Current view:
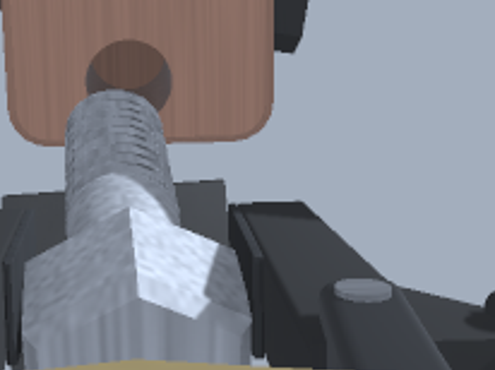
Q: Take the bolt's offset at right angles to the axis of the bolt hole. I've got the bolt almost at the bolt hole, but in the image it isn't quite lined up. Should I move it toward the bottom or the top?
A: top
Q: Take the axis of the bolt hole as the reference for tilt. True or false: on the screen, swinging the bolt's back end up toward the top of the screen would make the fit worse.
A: False
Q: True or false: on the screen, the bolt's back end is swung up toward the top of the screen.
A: False
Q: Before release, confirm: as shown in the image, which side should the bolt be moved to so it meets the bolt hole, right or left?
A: Right
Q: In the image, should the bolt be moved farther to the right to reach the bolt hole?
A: Yes
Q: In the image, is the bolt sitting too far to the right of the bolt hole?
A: No
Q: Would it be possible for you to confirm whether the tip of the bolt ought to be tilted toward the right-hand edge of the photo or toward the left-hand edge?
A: It ought to be tilted toward the right-hand edge.
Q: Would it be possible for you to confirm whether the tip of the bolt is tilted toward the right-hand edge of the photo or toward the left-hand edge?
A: It is tilted toward the left-hand edge.
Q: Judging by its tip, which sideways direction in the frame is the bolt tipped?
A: Left
